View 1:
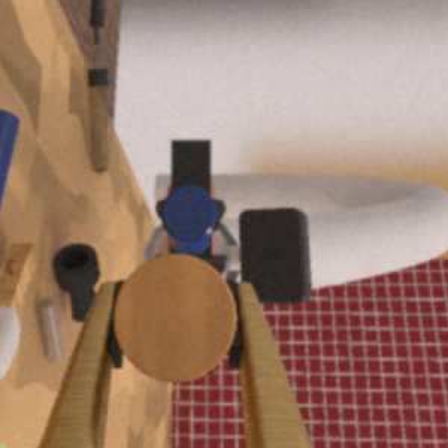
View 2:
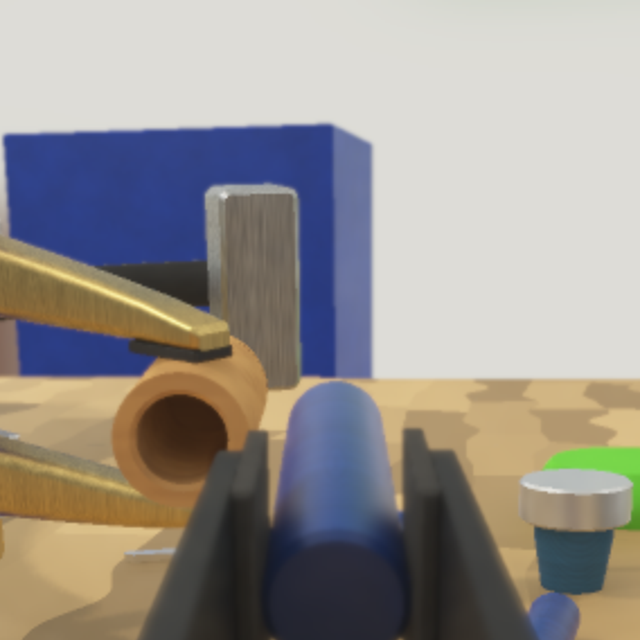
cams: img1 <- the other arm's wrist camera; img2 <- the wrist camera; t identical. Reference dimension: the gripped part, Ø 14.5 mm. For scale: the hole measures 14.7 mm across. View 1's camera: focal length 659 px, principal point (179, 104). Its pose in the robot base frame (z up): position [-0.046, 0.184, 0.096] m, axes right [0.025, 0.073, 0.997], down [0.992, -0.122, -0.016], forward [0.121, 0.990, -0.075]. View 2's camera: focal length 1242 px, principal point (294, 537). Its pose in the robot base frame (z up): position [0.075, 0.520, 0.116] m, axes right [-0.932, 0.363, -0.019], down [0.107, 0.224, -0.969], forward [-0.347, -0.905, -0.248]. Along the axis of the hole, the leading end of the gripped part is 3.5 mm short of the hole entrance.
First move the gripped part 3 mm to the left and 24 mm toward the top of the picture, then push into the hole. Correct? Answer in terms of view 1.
No. That move goes the wrong way. Shift the gripped part 3 mm to the left and 24 mm toward the bottom of the picture. Then guide it straight in.
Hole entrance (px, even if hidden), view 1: (176, 314)
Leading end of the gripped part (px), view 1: (188, 212)
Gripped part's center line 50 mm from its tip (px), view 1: (189, 231)
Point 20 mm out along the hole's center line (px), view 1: (176, 313)
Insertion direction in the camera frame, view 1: [0.00, -0.29, -0.96]
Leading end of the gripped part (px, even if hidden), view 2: (335, 426)
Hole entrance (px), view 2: (181, 441)
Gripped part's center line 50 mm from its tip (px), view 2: (335, 521)
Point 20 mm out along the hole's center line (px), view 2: (162, 476)
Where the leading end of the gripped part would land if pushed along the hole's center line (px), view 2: (335, 421)
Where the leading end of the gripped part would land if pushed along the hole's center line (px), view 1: (188, 211)

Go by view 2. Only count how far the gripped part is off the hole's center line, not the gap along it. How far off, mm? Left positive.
-24 mm

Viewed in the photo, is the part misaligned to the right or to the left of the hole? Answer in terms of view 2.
Right
